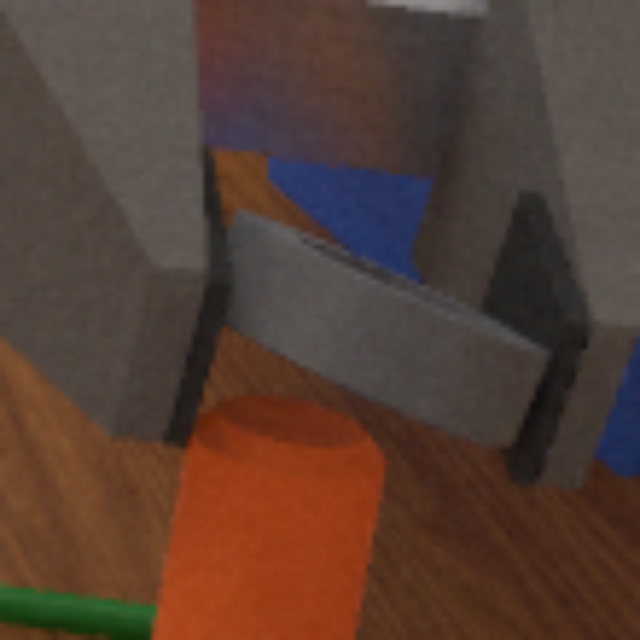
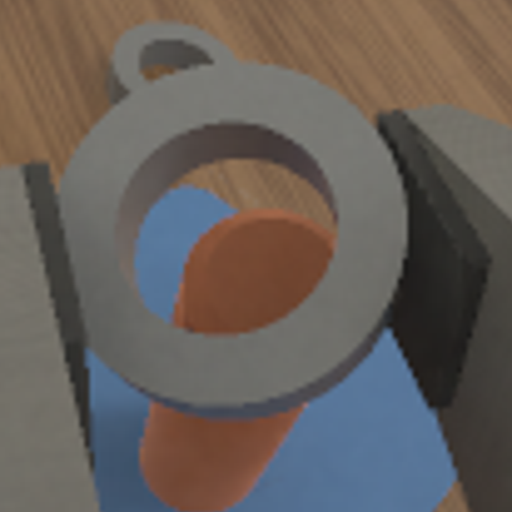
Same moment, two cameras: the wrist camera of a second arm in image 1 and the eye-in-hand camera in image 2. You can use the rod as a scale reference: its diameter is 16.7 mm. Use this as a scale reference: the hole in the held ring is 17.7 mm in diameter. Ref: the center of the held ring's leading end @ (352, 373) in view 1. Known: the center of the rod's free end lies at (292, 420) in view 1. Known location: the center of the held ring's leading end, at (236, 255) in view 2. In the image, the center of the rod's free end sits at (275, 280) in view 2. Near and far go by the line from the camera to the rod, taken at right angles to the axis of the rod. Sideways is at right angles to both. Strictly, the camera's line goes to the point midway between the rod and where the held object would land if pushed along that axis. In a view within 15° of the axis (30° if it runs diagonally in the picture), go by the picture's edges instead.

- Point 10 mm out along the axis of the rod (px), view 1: (312, 305)
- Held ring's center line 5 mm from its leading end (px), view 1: (376, 318)
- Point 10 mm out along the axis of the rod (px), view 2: (296, 231)
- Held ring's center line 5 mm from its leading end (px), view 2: (230, 238)
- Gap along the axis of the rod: 4.9 mm
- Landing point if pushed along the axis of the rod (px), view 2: (229, 278)
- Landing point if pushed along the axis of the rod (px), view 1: (341, 430)
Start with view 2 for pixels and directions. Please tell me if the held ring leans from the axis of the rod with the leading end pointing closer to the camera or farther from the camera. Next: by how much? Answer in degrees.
13 degrees farther
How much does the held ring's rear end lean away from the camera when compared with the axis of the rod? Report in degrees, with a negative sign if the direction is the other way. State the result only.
-13
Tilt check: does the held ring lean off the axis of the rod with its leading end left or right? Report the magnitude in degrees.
10 degrees right
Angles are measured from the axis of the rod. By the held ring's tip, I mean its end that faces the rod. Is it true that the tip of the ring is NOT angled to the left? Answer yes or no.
yes
